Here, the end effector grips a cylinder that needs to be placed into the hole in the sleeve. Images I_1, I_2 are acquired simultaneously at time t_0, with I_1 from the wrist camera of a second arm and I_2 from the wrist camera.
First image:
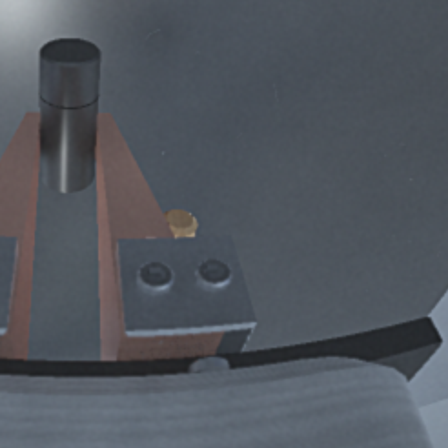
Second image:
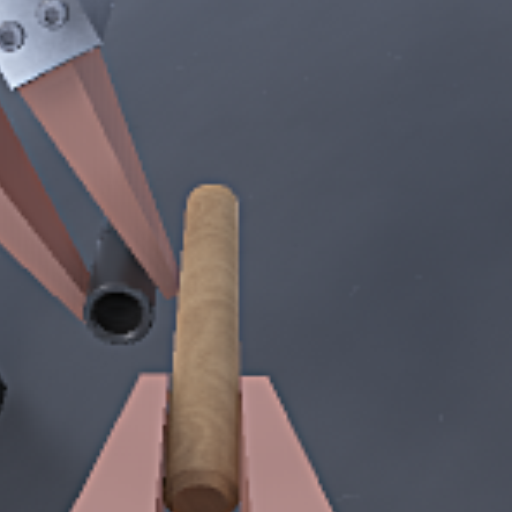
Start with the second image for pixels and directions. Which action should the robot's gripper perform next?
Swing the cylinder's back end 3° closer to the camera, pivoting on its tip. Move the cylinder 15 mm left and 26 mm farther from the camera. Then guide it straight in.
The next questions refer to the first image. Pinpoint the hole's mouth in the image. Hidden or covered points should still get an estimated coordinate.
(67, 176)
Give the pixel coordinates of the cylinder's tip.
(179, 218)
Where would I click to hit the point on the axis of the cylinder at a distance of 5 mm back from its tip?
(175, 232)
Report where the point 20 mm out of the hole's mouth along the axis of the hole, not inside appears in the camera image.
(66, 231)
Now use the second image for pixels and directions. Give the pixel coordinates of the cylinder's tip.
(212, 203)
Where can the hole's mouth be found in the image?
(118, 315)
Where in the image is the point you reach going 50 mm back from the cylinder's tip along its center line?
(205, 382)
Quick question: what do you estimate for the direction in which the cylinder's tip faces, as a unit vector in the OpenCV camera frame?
[0.04, -0.46, 0.88]
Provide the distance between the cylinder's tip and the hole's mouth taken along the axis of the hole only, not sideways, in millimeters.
2 mm
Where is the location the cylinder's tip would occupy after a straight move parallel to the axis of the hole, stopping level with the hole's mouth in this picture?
(212, 198)
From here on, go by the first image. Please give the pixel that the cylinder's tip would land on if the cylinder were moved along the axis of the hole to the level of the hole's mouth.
(181, 212)
